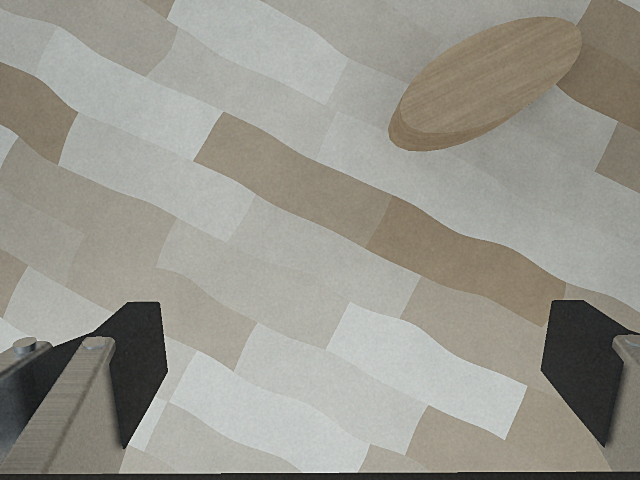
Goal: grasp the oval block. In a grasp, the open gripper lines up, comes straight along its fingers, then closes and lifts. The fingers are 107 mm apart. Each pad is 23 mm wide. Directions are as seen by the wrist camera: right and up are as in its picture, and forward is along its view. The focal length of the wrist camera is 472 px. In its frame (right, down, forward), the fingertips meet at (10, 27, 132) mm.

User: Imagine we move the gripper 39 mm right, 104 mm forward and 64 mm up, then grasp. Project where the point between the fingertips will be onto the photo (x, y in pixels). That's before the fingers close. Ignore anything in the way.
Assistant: (418, 165)

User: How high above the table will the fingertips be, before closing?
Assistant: 9 mm

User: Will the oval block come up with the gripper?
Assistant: No.
